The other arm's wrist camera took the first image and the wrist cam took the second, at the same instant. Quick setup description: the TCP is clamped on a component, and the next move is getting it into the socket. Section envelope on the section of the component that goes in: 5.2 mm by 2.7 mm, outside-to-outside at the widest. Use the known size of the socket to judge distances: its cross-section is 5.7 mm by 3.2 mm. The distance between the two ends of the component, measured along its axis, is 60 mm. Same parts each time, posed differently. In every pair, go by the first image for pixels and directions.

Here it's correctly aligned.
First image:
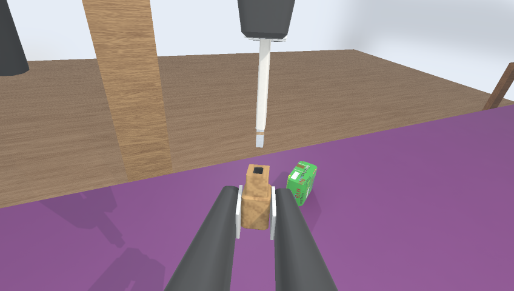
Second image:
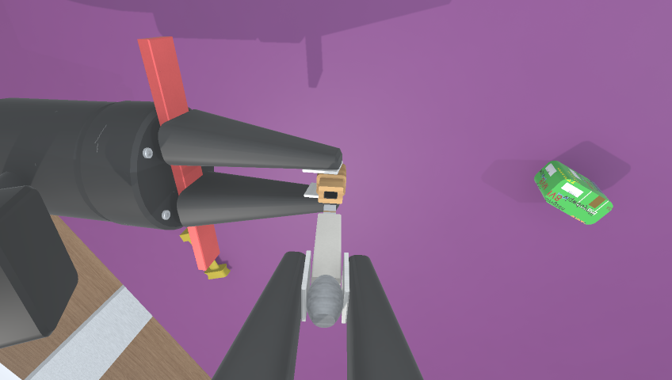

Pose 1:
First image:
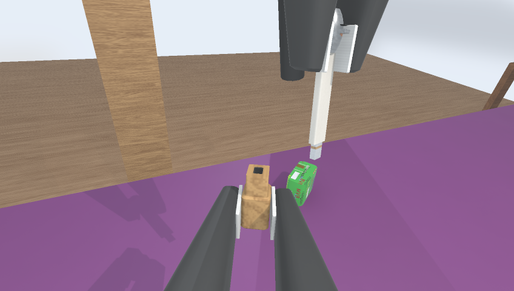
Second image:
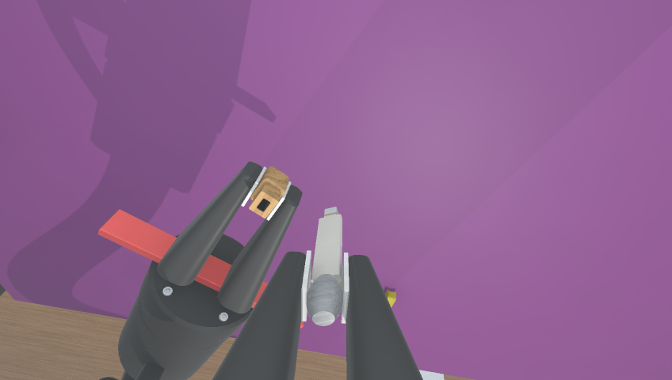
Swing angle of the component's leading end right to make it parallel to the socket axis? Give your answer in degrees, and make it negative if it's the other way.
-1

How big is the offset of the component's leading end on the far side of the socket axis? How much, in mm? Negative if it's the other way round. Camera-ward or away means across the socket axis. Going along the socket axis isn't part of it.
18.2

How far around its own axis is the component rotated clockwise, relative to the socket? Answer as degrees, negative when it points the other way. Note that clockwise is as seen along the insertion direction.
37

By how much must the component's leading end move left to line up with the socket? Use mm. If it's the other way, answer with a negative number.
23.5
